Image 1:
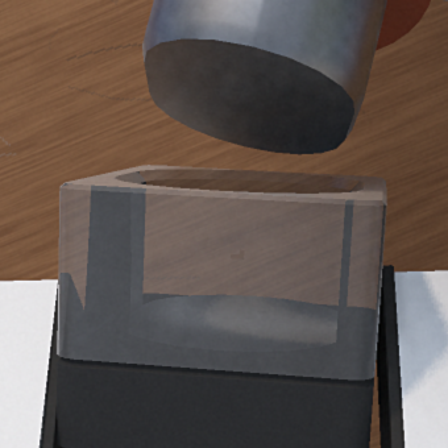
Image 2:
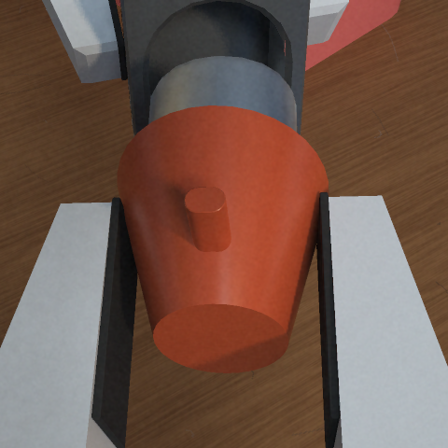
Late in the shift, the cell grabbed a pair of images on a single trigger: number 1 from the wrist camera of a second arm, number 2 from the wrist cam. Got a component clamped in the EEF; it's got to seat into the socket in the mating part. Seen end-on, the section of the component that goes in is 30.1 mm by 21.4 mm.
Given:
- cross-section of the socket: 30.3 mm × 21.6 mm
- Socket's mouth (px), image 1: [244, 179]
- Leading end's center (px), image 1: [247, 103]
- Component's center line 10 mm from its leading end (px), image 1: [271, 8]
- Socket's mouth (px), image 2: [218, 93]
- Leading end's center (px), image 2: [225, 118]
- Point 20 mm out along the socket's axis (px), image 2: [238, 168]
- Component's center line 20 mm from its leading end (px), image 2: [223, 234]
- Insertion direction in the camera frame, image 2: [-0.15, -0.66, 0.74]
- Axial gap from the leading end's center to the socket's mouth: 0.74 cm
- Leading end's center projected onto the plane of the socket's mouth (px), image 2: [218, 92]
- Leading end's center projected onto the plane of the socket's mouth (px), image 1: [244, 179]
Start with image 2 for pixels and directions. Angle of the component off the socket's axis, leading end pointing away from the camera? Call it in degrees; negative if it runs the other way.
-18
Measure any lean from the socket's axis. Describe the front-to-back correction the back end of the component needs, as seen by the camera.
Leaning toward the camera
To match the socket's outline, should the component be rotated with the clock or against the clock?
with
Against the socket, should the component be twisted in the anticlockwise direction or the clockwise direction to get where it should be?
clockwise
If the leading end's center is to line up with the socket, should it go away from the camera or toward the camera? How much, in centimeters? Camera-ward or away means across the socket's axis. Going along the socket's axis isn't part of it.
0.01 cm away
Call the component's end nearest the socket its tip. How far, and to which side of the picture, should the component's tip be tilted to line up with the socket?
13° to the left
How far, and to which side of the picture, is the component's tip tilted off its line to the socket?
13° to the right
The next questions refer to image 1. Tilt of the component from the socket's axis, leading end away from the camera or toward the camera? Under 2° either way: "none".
Toward
